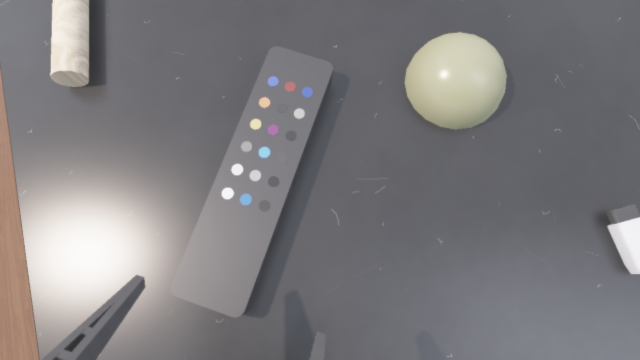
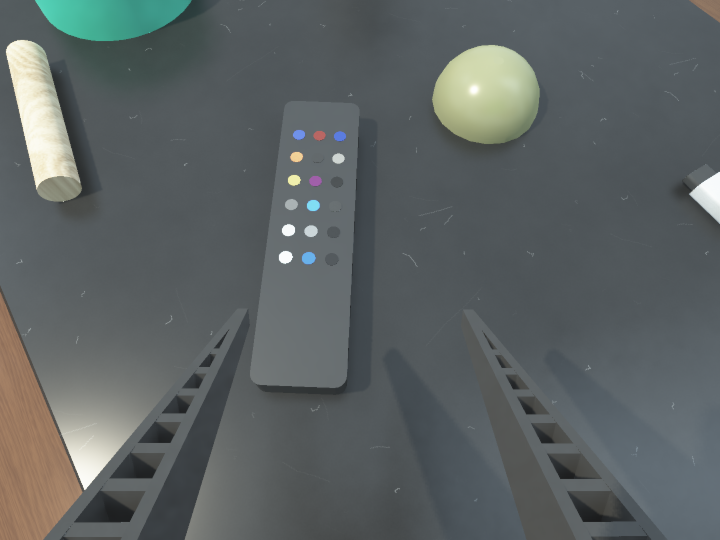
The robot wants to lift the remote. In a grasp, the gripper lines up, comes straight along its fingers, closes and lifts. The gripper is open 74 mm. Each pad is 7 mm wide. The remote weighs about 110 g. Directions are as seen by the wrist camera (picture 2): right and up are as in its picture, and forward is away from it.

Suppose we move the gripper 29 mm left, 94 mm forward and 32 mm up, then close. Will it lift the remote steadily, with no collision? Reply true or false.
true

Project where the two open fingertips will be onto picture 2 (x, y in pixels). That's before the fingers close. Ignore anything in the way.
(234, 239) and (371, 241)
